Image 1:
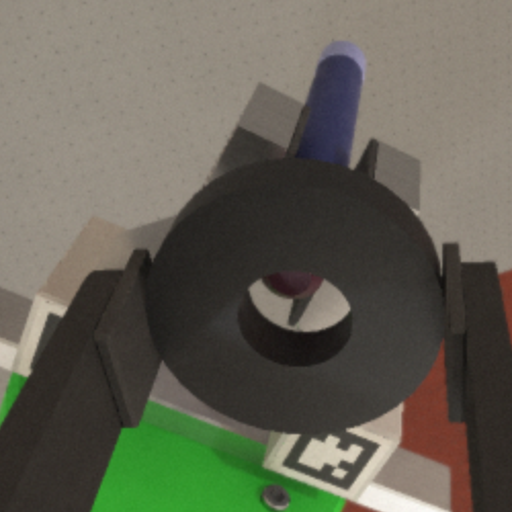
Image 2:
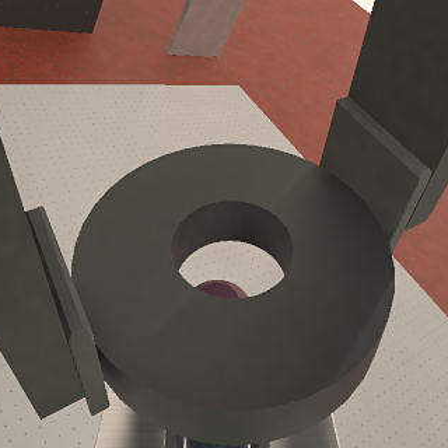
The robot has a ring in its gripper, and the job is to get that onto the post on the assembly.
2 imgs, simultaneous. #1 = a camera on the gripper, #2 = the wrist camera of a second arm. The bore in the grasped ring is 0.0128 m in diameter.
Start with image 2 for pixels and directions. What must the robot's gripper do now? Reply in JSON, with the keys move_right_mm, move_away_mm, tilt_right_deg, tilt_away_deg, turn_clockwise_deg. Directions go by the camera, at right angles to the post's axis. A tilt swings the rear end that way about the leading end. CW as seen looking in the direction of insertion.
{"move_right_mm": -1.5, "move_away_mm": -0.8, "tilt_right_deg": 0, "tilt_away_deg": 0, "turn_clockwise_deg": 0}
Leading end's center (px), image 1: (302, 287)
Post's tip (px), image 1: (290, 277)
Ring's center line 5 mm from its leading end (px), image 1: (297, 310)
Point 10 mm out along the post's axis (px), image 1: (278, 324)
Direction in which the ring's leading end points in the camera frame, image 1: [0.02, -0.50, 0.87]
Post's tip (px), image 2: (217, 301)
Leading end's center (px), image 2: (231, 285)
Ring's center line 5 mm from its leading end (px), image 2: (231, 257)
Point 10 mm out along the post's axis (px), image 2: (217, 245)
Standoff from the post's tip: 2.1 mm
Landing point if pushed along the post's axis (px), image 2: (230, 296)
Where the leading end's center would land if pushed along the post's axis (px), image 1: (304, 278)
